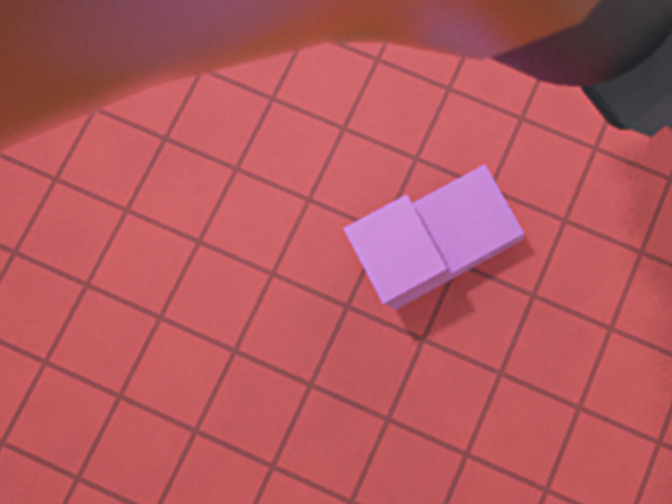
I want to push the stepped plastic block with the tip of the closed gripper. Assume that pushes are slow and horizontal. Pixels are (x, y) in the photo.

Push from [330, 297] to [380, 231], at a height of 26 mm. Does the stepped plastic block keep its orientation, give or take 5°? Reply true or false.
false
